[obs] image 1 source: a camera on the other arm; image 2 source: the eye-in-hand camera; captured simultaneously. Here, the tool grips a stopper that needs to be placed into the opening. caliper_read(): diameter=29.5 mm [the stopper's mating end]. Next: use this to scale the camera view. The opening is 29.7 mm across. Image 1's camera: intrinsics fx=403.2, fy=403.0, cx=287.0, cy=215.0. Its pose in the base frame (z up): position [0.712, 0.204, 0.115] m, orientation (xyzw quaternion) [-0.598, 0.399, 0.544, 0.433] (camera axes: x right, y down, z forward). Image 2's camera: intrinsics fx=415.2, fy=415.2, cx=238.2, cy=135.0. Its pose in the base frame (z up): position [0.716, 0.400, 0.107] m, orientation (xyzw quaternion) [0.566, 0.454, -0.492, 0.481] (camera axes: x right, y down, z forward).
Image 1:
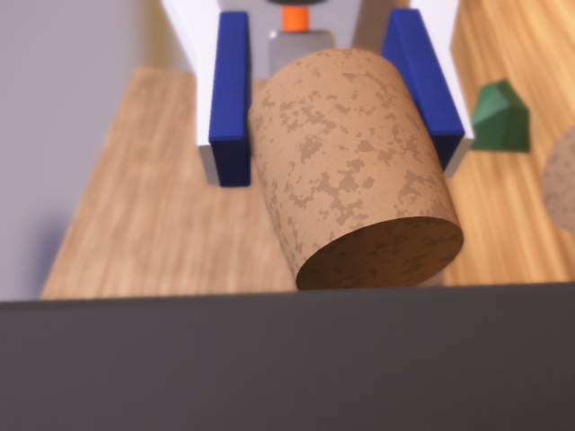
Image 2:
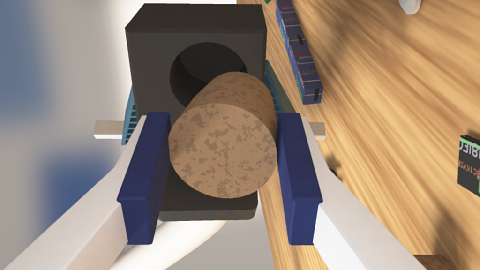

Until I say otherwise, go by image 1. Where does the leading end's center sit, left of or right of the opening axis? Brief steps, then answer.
Leading end at x=379, y=267, opening at x=313, y=381
Gap along the axis ≈ 14.9 mm
Pushed straight in, it lands at x=398, y=373
Its miss has a component of 85.3 px right
Scale that way ≈ 7.8 px/mm
Offset = 85.3 / 7.8 = 10.9 mm
Answer: right

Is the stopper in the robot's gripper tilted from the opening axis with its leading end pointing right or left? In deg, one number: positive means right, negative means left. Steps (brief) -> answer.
Leading end at x=379, y=267
30 mm back along its center line: x=329, y=129
If it were straight, that would be at x=352, y=125
The difference has a component of 23.5 px left
At about 5.34 px/mm, that's 23.5 / 5.34 = 4.4 mm
Its rear end leans asin(4.4 / 30) = 8° that way, so its leading end points right
Answer: 8

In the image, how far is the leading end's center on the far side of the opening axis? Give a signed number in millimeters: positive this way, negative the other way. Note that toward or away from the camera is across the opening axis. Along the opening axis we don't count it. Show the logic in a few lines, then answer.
Image 1: leading end at x=379, y=267, opening at x=313, y=381
Image 2: leading end at x=237, y=105, opening at x=209, y=80
Let g be the gap along the axis, d the offset away from image 1's camera, and s the offset to the right in image 1
s ≈ 10.9 mm
In image 1 it looks 15.0 mm out along the axis: 0.98 g - 0.2 d + 0.02 s = 15.0
In image 2 it looks 7.2 mm out along the axis: 0.4 g - 0.92 d + 0.02 s = 7.2
Solving: g = 14.9 mm, d = -1.1 mm
Answer: -1.1
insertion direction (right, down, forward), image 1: [0.04, 0.83, -0.56]
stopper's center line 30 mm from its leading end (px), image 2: x=222, y=150
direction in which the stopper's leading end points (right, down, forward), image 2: [0.14, -0.48, 0.86]
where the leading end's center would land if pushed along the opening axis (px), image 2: x=237, y=88

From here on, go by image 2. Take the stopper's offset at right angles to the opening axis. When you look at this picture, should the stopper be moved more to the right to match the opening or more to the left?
left

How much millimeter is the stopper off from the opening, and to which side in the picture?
10.8 mm to the right
